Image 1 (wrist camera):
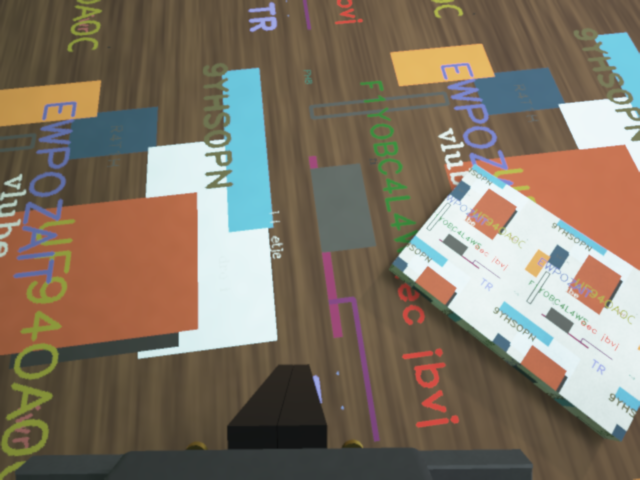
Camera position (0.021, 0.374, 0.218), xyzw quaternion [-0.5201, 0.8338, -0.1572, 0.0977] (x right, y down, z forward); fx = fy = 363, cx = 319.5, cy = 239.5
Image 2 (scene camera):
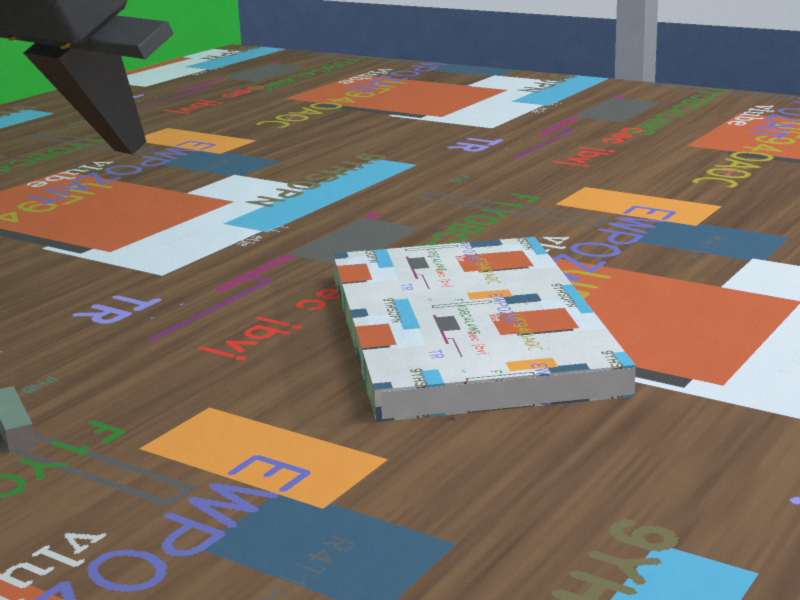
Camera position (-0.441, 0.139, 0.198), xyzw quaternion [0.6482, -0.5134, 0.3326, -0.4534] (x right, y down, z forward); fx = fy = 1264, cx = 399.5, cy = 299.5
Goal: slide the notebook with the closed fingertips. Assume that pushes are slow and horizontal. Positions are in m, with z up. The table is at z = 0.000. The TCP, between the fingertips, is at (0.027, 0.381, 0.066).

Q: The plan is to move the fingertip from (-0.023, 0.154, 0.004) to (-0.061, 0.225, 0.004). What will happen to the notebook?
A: It slides, and turns clockwise by about 35° (seen from above).
